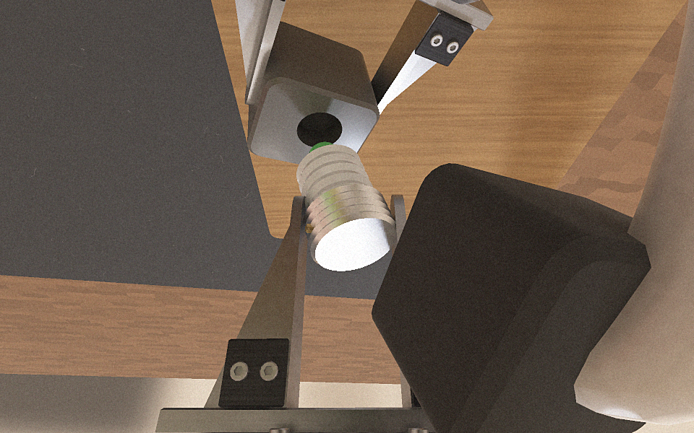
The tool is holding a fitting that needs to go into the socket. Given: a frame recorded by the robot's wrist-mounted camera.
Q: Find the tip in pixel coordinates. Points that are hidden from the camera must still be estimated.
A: (322, 153)
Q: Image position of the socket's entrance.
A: (319, 130)
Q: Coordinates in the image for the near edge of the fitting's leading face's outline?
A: (321, 142)
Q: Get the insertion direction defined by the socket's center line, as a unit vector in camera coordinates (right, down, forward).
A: [-0.13, -0.81, 0.57]
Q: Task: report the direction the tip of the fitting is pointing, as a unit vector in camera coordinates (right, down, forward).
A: [-0.26, -0.73, 0.63]
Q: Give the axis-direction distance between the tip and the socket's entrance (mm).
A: 12.5
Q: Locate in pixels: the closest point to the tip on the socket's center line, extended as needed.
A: (322, 150)
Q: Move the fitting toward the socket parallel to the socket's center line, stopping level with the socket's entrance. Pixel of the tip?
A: (320, 134)
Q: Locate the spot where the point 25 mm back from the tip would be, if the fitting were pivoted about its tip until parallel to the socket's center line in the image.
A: (328, 198)
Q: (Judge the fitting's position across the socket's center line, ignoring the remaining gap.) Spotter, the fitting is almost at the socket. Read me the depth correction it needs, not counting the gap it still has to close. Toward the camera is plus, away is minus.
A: +2.0 mm
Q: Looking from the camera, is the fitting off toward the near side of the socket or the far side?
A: Far side
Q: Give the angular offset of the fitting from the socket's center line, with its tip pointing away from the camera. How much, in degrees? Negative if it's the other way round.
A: 5
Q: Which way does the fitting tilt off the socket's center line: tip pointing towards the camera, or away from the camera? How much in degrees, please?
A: 5° away
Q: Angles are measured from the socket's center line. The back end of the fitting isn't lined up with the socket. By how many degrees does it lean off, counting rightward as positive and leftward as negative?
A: +8°
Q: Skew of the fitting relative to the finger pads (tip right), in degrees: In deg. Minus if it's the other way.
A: -16
